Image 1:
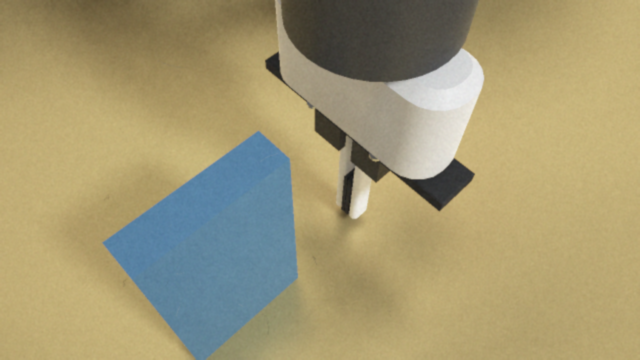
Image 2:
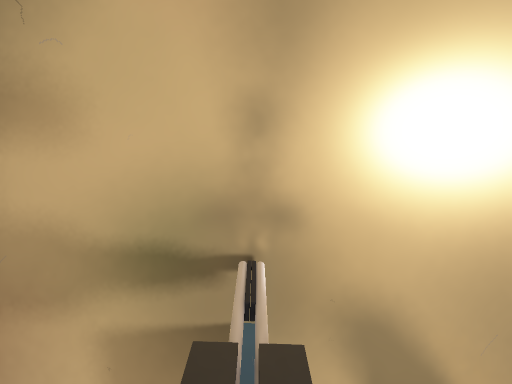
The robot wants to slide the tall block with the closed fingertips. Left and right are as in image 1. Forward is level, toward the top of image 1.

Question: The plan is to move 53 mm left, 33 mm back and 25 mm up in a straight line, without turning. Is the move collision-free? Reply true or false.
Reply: false
